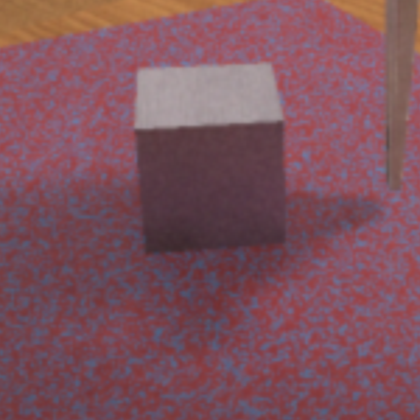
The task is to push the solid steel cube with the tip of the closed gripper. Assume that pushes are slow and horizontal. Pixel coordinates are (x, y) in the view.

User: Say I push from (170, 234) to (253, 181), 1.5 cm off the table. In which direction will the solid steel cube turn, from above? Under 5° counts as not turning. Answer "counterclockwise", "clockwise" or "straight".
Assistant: counterclockwise
